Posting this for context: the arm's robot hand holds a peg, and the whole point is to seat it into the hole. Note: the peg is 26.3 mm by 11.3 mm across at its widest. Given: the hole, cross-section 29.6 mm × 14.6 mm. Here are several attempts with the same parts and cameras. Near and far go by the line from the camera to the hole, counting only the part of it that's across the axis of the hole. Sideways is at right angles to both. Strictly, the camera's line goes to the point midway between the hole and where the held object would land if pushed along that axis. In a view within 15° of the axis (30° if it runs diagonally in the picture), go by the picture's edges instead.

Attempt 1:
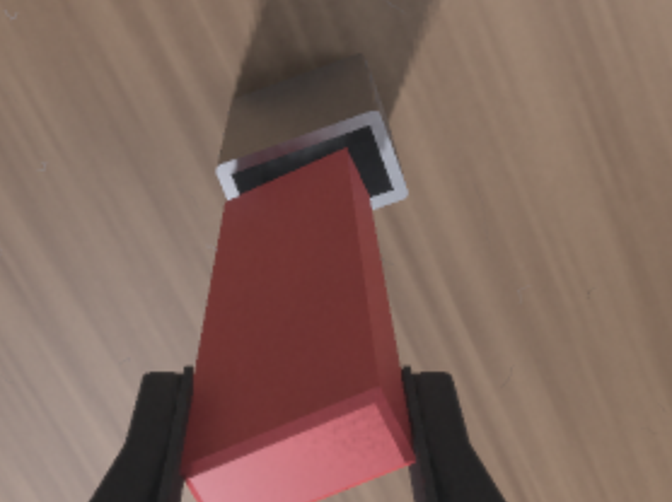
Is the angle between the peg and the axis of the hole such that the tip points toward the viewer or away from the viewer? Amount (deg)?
0 degrees
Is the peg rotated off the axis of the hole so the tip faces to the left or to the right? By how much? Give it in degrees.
0 degrees
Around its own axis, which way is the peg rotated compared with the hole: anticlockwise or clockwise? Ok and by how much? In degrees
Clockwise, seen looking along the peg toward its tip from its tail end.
5 degrees anticlockwise
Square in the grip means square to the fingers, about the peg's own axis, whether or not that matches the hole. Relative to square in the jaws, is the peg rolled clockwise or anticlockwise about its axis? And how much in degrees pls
25 degrees anticlockwise
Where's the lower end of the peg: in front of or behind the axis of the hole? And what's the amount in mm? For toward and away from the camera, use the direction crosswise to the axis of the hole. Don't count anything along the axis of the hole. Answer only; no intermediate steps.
1.9 mm behind
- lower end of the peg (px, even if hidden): [297, 197]
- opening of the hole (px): [312, 182]
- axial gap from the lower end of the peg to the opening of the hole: 3.7 mm

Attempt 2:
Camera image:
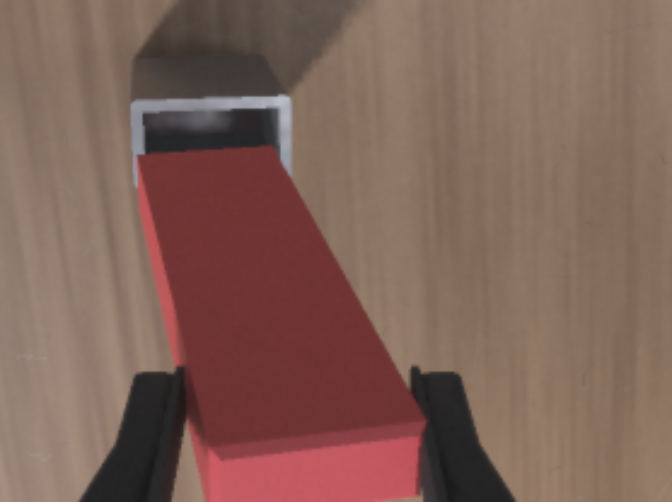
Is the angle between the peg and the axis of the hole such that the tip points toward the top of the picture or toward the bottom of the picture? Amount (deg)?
7 degrees up
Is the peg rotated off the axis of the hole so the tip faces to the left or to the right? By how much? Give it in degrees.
5 degrees left
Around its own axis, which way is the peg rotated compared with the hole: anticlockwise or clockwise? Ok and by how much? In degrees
0 degrees
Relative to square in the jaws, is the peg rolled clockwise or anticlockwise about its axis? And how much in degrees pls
1 degree clockwise
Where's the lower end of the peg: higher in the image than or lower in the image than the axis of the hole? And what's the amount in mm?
0.5 mm higher
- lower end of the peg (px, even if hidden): [205, 174]
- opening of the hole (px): [212, 142]
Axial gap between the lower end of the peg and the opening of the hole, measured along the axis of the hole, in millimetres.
Hard to tell from nearly end-on: roughly 19 to 44 mm. A side view would help.

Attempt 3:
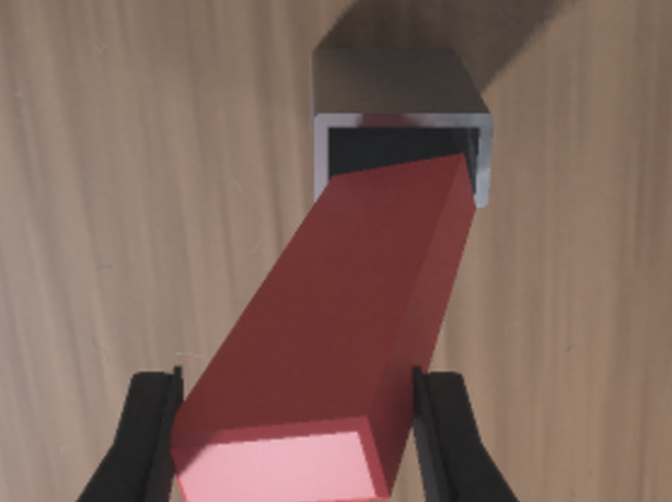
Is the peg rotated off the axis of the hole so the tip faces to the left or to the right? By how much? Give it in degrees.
14 degrees right
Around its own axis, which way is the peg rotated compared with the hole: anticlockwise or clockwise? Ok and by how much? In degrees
16 degrees anticlockwise
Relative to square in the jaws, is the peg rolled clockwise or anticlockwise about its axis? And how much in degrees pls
16 degrees anticlockwise
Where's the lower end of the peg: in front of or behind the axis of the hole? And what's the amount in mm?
4.5 mm behind
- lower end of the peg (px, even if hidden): [404, 189]
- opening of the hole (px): [402, 161]
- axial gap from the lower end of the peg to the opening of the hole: 3.4 mm

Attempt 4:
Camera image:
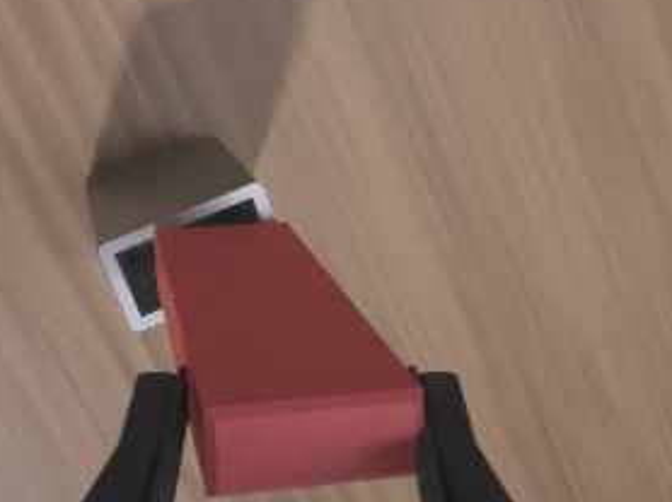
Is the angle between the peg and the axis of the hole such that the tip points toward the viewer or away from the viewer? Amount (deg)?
4 degrees away
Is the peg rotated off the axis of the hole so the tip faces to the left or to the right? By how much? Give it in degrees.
1 degree right
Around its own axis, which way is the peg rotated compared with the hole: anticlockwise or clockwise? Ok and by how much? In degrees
19 degrees clockwise
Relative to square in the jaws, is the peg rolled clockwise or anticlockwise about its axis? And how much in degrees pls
1 degree anticlockwise
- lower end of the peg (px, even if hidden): [221, 251]
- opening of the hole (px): [196, 257]
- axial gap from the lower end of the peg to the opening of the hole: 1.0 mm

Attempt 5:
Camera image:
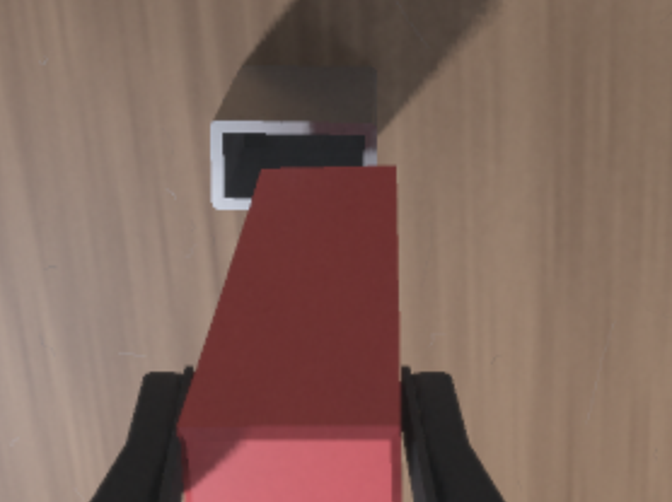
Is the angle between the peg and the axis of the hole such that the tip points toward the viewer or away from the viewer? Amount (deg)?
1 degree toward
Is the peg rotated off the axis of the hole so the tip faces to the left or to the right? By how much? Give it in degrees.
1 degree right
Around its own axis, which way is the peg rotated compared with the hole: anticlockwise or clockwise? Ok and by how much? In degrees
3 degrees anticlockwise
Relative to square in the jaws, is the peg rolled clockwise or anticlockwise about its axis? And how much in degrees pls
3 degrees anticlockwise
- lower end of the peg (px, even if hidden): [330, 191]
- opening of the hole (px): [293, 167]
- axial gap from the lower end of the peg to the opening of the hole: 13.6 mm

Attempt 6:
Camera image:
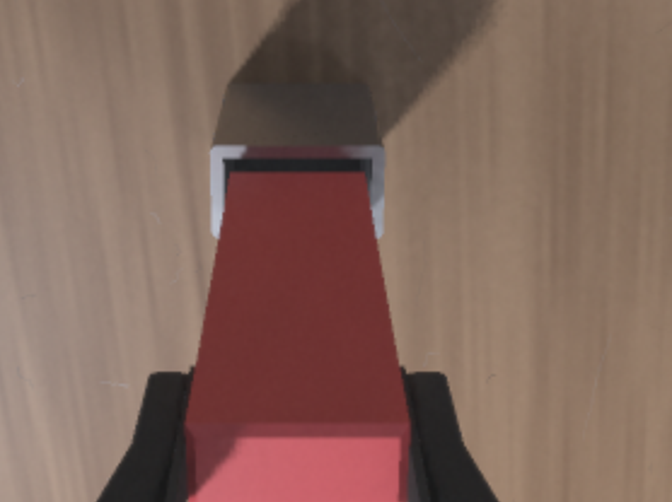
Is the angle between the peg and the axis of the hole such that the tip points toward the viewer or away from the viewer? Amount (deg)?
0 degrees
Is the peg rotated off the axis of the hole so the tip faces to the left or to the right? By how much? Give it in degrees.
0 degrees
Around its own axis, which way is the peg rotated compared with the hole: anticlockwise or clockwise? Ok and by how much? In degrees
0 degrees
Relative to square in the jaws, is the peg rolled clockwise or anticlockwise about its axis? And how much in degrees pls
0 degrees
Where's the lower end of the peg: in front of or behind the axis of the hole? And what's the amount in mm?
0.0 mm
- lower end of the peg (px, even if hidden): [297, 197]
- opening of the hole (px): [297, 193]
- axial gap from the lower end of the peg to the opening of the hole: 2.5 mm

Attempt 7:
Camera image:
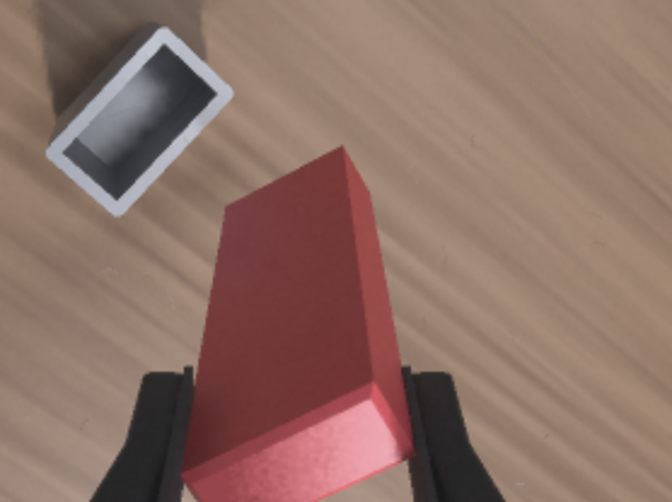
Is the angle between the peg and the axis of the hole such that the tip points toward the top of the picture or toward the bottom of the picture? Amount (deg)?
9 degrees up
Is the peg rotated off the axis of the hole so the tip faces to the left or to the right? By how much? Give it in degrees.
10 degrees right
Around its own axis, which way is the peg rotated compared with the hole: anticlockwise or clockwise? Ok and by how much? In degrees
16 degrees clockwise
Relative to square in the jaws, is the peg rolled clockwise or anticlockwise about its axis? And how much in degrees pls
29 degrees anticlockwise
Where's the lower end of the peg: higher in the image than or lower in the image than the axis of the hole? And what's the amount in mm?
14.5 mm lower
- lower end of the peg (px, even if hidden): [297, 197]
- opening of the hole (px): [140, 123]
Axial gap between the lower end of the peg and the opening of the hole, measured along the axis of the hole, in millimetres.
Hard to tell from nearly end-on: roughly 1 to 24 mm. A side view would help.

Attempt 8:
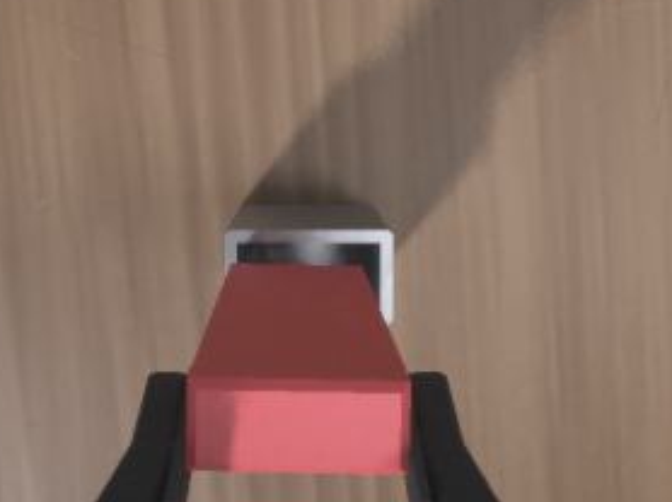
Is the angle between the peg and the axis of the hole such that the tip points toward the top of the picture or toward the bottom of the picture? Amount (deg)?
1 degree down
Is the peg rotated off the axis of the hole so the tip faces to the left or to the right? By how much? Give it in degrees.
0 degrees
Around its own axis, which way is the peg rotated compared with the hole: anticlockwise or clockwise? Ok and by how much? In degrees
1 degree clockwise
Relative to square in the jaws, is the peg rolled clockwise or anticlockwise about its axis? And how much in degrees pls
1 degree clockwise
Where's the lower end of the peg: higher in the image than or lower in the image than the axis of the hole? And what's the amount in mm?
1.9 mm lower
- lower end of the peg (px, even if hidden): [296, 291]
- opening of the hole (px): [308, 277]
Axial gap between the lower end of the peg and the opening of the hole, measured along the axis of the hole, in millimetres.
Hard to tell from nearly end-on: roughly 0 to 21 mm. A side view would help.
